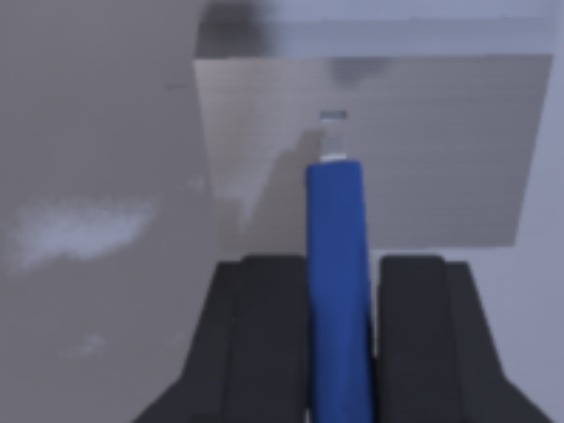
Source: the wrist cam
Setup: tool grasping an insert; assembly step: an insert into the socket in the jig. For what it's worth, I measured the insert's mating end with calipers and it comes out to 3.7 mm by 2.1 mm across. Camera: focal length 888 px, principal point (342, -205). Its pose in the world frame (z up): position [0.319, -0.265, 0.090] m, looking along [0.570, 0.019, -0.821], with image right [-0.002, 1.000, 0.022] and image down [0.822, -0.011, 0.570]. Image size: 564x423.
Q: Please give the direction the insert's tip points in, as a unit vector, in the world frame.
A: [-0.02, -0.03, -1.00]

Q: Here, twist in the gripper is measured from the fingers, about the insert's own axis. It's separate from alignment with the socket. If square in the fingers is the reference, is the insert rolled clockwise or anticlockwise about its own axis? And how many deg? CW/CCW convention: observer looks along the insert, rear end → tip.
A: Can't tell exactly from this view: probably between 10° clockwise and 34° anticlockwise. I'd look again from closer, or from another side.

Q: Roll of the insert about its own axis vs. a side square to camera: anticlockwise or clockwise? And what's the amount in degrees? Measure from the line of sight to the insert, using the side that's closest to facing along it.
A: Can't tell exactly from this view: probably between 6° clockwise and 37° anticlockwise. I'd look again from closer, or from another side.

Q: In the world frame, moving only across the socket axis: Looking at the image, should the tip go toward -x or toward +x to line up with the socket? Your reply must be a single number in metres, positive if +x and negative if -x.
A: 0.004

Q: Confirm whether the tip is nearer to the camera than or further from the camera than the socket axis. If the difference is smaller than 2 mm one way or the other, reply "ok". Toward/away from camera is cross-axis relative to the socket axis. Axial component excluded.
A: nearer

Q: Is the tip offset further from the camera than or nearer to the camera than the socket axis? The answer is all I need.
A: nearer

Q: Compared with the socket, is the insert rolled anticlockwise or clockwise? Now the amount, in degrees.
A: Hard to tell from this view: probably between 14° clockwise and 30° anticlockwise. I'd look again from closer, or from another side.

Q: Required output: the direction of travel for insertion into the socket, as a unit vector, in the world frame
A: [0.00, 0.00, -1.00]

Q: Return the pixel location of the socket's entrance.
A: (332, 116)

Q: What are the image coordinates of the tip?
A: (332, 139)

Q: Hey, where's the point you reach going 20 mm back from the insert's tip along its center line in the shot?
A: (339, 283)

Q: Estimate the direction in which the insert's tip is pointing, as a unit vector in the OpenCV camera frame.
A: [-0.05, -0.59, 0.81]

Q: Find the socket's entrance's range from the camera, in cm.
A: 14.4 cm

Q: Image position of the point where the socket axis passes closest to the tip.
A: (333, 154)

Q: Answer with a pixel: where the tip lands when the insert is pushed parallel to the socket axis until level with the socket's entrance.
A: (331, 101)

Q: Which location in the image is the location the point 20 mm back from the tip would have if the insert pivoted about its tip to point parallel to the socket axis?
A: (334, 281)
